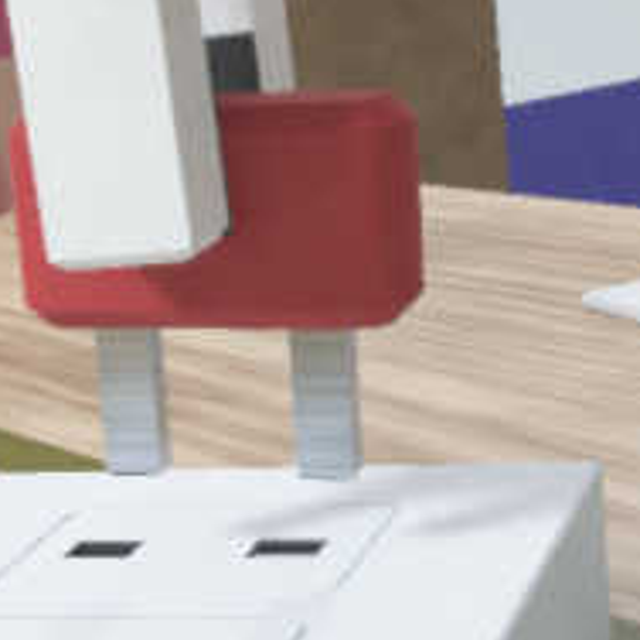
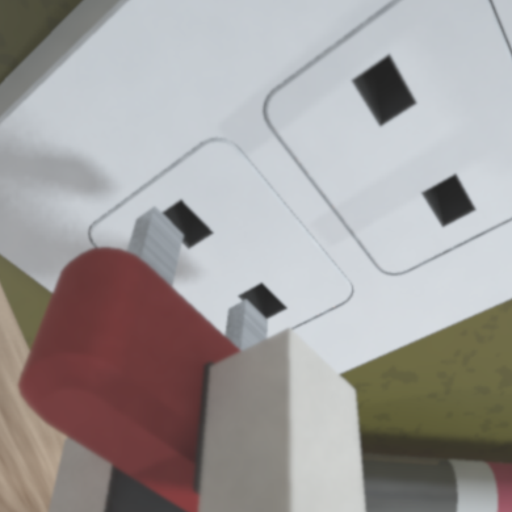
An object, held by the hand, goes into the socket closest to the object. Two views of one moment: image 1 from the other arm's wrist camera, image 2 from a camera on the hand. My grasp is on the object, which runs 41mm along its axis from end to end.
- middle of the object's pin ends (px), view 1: (234, 473)
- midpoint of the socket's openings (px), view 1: (193, 548)
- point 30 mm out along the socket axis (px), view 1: (162, 286)
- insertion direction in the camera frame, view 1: [0.11, 0.95, 0.30]
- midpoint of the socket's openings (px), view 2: (226, 266)
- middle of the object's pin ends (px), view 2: (207, 272)
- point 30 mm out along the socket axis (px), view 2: (213, 394)
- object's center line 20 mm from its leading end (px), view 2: (193, 359)
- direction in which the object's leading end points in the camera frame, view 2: [0.04, -0.79, 0.61]
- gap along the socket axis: 0.0093 m
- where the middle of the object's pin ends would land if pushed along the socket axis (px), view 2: (211, 236)
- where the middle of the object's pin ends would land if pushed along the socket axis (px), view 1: (243, 554)
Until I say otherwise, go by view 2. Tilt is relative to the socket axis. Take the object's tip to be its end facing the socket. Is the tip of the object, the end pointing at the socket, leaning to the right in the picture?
Yes
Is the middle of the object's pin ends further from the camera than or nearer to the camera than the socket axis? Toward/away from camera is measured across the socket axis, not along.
nearer
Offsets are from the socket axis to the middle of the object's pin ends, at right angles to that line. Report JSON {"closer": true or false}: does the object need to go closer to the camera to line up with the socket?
{"closer": false}
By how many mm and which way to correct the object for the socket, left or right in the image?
3.1 mm right
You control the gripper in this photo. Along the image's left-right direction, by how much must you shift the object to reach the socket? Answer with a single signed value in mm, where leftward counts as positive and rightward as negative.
-3.1 mm
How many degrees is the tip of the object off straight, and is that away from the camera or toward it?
2°, away from the camera
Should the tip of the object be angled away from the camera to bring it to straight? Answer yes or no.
no
